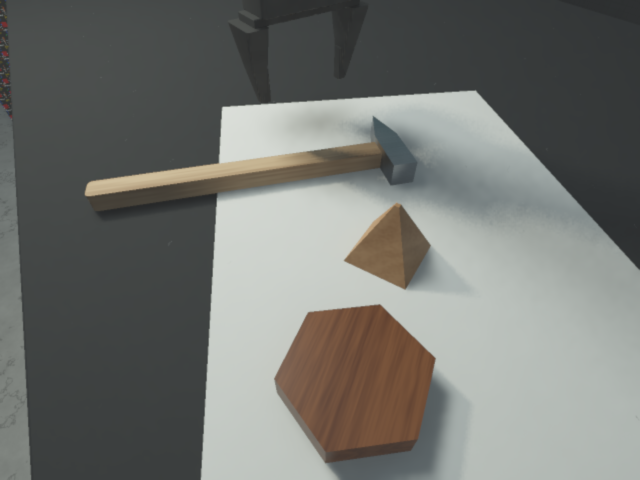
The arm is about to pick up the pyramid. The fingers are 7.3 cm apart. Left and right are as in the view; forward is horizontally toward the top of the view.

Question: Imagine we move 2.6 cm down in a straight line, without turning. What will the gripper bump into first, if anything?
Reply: Nothing
